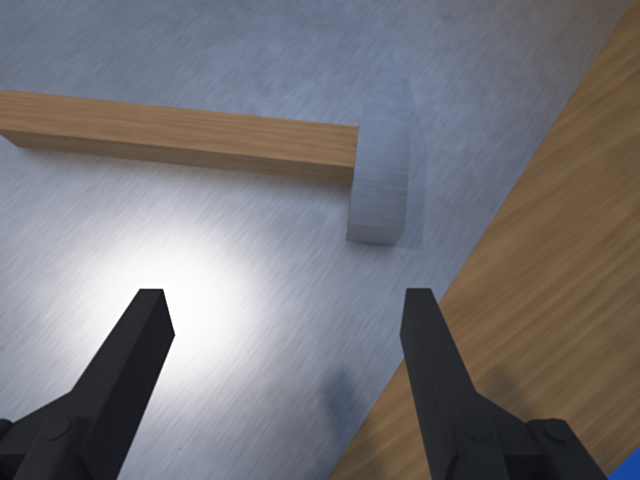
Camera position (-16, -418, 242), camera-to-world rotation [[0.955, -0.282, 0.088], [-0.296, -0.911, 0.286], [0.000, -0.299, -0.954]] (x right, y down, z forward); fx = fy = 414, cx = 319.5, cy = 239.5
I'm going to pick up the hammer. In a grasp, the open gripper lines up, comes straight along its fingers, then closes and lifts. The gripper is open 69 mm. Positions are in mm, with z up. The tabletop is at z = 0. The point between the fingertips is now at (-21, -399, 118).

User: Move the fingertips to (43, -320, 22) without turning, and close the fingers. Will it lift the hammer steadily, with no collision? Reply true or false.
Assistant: true

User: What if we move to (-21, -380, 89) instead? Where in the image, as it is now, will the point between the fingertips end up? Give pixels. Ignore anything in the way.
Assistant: (278, 275)

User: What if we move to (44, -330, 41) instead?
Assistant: (379, 171)

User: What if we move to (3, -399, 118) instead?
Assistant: (361, 289)

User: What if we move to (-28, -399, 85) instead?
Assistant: (273, 330)
